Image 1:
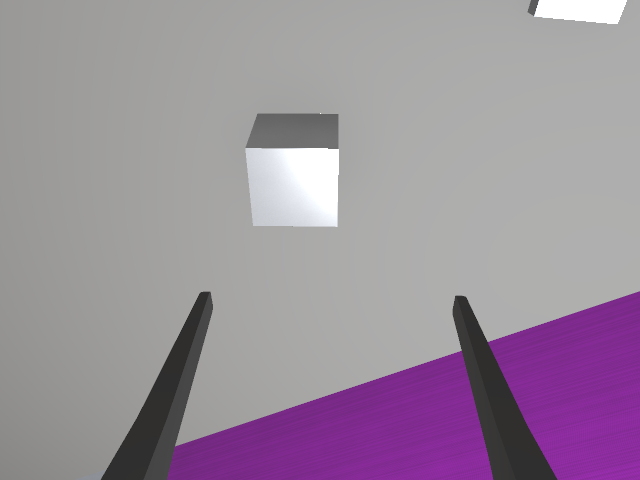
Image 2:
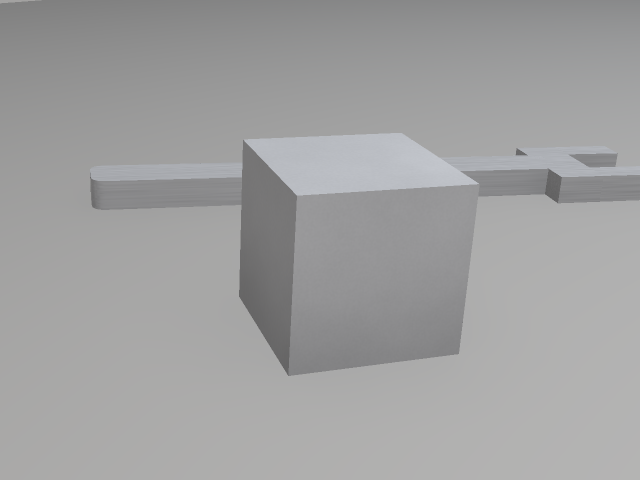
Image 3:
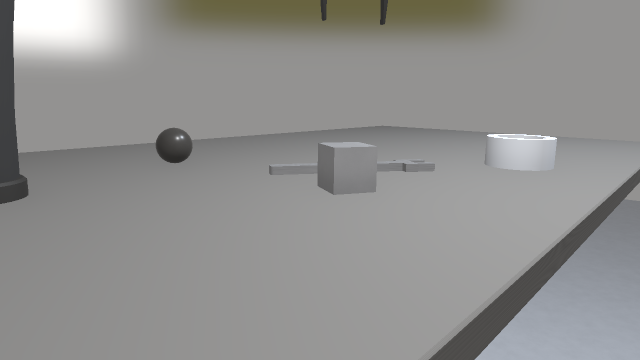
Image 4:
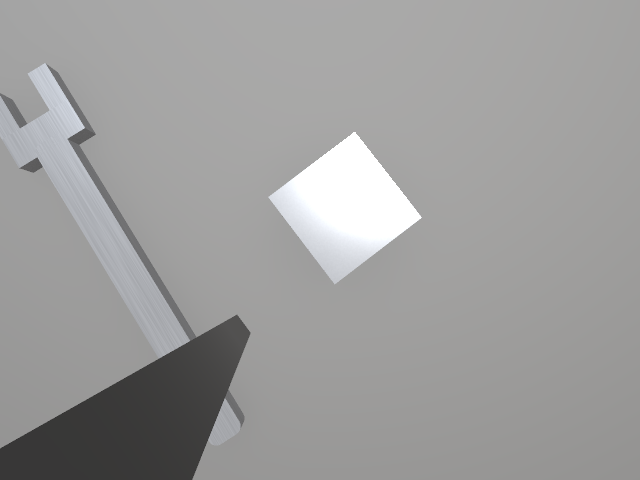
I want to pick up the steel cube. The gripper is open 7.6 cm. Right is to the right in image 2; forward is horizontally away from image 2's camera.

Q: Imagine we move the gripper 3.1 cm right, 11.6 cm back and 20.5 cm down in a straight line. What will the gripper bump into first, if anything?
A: The table
